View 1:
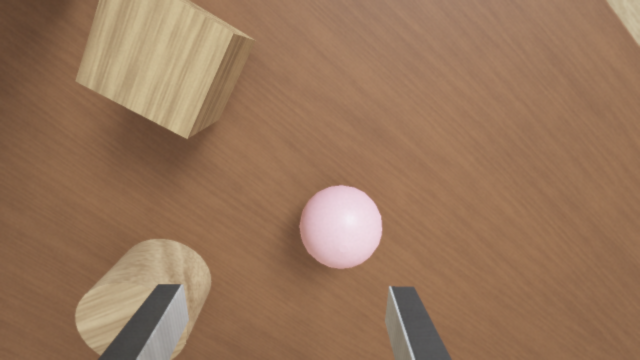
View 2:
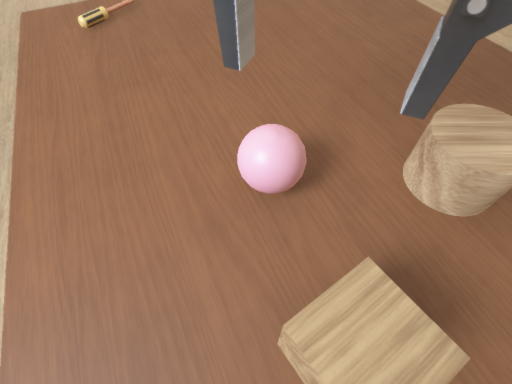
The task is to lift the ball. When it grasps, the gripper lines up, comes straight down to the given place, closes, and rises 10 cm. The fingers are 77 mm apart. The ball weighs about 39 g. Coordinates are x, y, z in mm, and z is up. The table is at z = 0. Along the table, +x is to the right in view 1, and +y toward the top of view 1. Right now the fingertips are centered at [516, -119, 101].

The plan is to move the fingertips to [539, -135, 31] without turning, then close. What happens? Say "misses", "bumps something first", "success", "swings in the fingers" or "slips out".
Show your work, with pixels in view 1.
Open fingertips: [271, 240] and [397, 242]
Their height above the table: 31 mm
Way in: clear.
The fingers overlap it by 19 mm from their tips.
Width at the pads: 48 mm
Once gripped, the pads press on it about 10° from head-on.
Weight: about 39 g
Center of mass: [340, 226], 7 mm horizontally from the middle of where it's gripped
The pads can hold that.
Answer: success

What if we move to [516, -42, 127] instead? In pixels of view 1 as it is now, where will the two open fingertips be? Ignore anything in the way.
[90, 109] and [435, 115]

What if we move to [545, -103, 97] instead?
[259, 260] and [463, 262]

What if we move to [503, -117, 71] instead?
[180, 254] and [345, 256]

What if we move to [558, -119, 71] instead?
[299, 256] and [461, 258]
